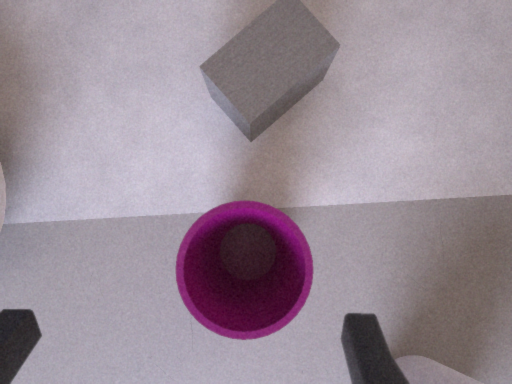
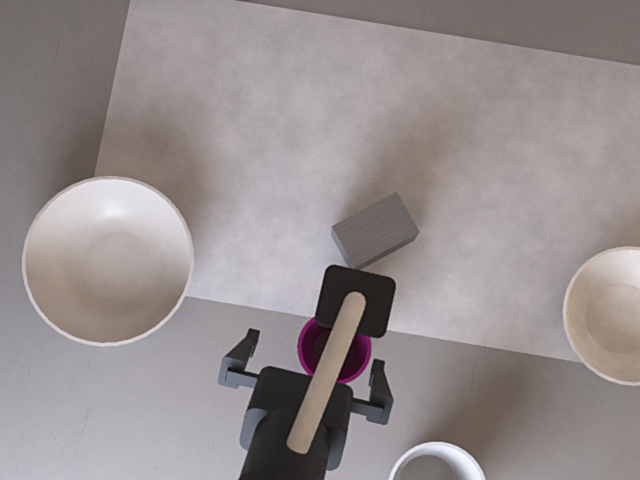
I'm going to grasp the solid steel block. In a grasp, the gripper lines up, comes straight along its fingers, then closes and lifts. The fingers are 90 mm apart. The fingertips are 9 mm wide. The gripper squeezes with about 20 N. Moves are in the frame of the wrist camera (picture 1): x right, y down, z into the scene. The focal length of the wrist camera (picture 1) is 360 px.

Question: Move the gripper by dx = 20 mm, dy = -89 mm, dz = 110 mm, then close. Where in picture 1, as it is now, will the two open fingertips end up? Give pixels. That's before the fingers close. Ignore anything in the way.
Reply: (182, 108) and (332, 110)

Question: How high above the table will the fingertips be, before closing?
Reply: 27 mm

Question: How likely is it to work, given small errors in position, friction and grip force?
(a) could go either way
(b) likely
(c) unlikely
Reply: c
